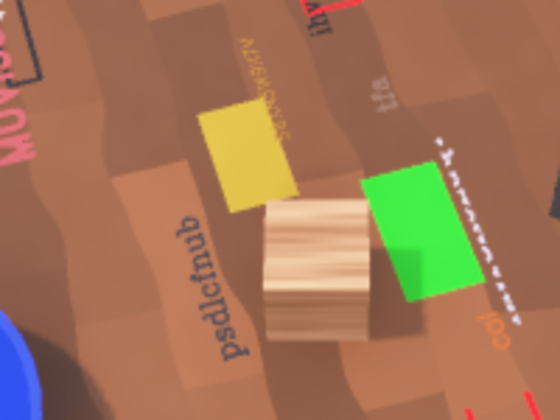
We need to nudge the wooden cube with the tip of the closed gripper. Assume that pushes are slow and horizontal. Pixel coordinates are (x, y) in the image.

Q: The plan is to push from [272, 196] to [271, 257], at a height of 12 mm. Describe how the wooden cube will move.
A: It slides, and turns counterclockwise by about 30° (seen from above).
